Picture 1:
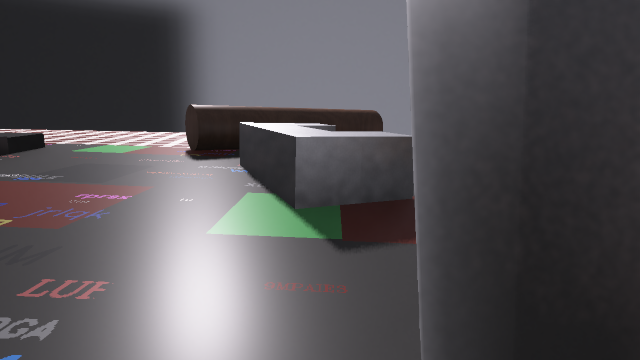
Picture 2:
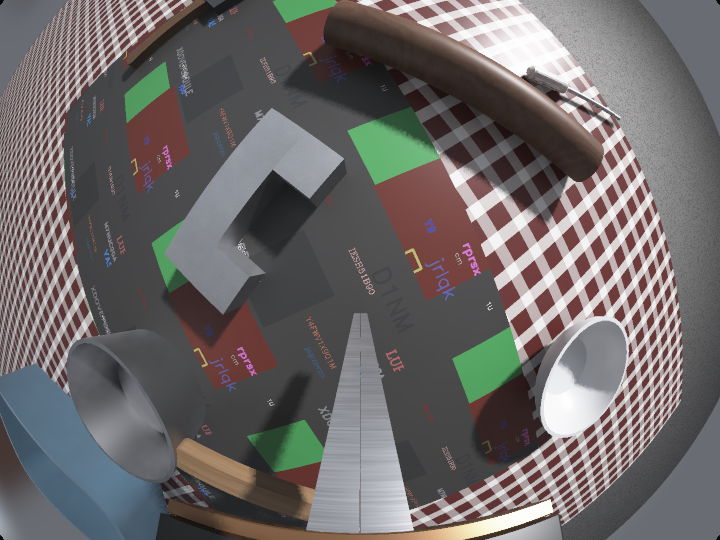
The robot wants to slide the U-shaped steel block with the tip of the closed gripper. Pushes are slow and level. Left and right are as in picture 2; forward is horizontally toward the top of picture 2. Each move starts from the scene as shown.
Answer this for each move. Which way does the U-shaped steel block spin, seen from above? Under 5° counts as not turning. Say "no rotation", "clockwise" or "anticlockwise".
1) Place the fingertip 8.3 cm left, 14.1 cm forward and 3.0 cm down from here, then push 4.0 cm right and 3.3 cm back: clockwise
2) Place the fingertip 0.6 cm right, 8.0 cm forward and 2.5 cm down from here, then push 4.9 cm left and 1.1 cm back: anticlockwise
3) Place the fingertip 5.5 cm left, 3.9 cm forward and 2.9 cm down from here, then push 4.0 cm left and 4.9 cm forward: clockwise
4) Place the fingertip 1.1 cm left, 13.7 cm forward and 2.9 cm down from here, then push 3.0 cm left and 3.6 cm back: no rotation
